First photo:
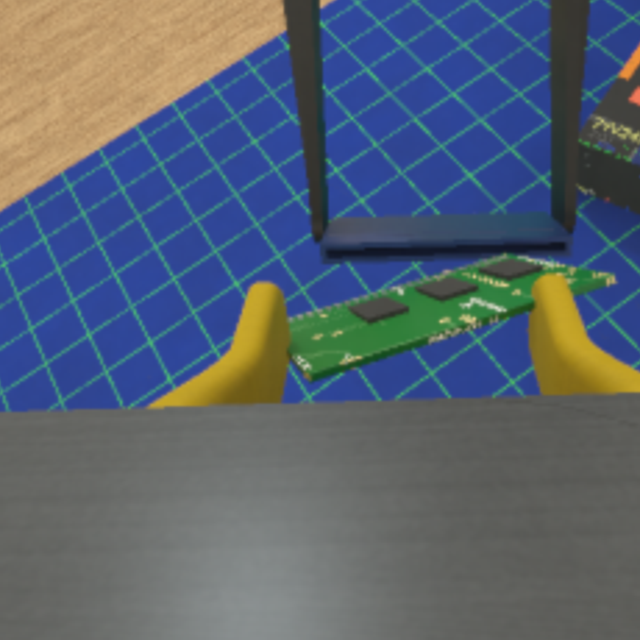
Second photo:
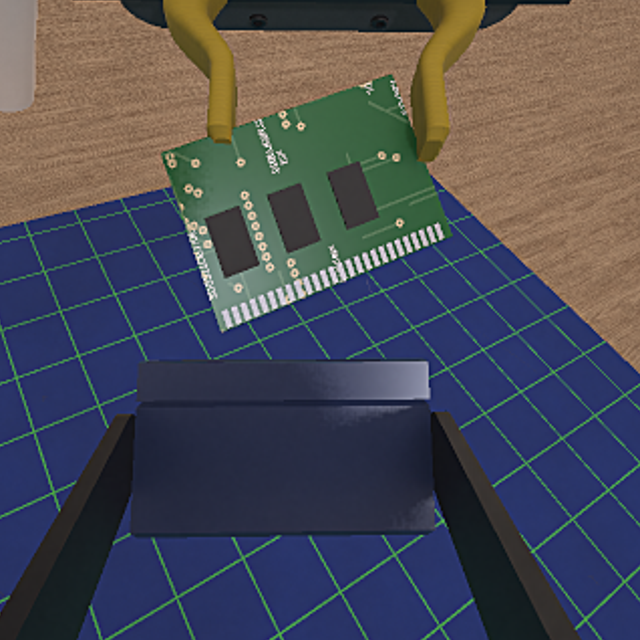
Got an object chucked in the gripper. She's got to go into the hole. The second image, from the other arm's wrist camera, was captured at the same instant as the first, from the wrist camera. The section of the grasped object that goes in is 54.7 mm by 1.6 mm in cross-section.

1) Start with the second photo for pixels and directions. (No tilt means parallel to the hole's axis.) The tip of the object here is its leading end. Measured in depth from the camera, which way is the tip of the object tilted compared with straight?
Away from the camera

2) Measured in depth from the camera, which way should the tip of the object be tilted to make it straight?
Toward the camera

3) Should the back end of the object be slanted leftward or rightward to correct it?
It should be slanted rightward.

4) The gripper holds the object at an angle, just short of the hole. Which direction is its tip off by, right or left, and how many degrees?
Right, 19 degrees

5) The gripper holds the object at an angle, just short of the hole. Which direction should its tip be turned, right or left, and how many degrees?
Left, 19 degrees

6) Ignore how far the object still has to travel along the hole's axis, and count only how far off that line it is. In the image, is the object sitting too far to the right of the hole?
Yes

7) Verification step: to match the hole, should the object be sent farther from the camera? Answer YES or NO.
NO

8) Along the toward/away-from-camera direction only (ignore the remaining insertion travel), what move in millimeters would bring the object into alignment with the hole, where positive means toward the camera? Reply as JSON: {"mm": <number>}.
{"mm": 5.0}
